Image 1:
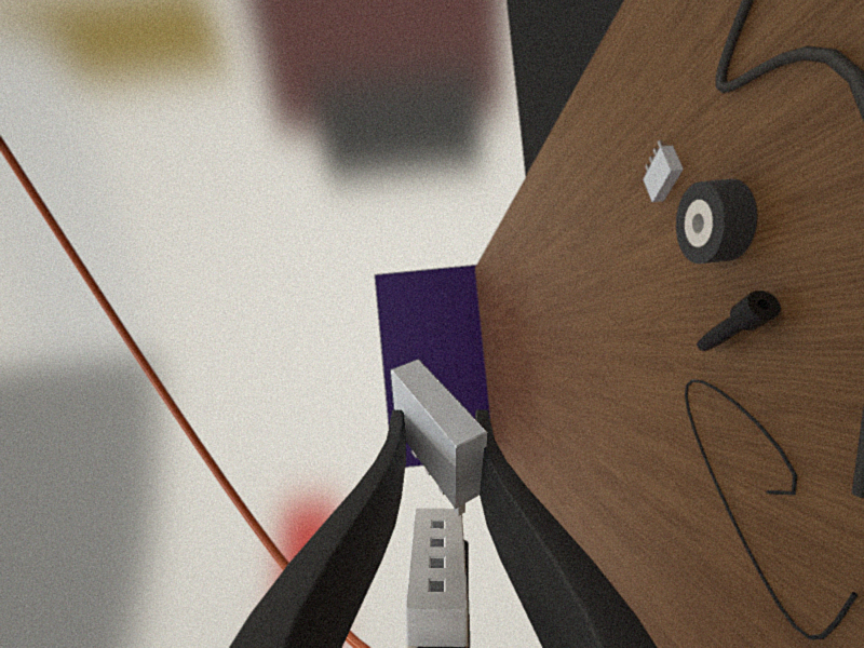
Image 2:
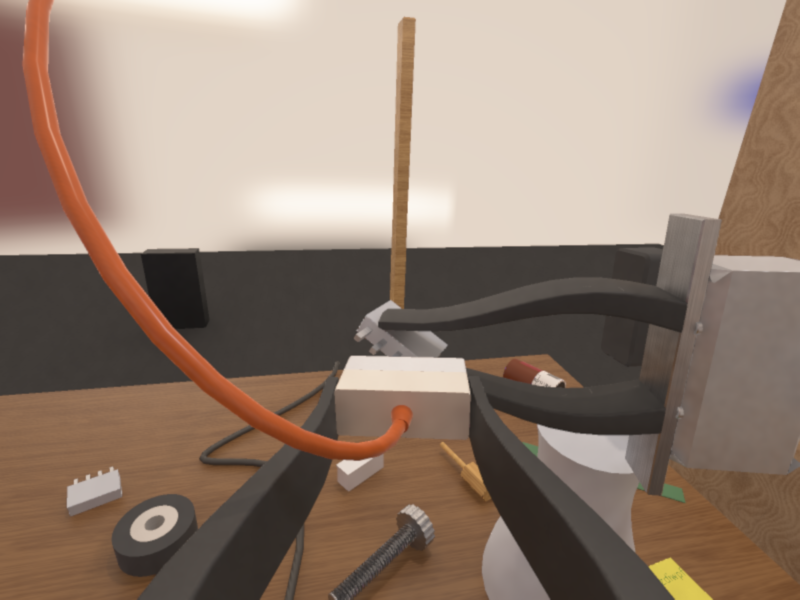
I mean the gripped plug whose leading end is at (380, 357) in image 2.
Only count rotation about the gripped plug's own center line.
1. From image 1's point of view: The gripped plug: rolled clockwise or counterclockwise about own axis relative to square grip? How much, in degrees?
31.8° counterclockwise
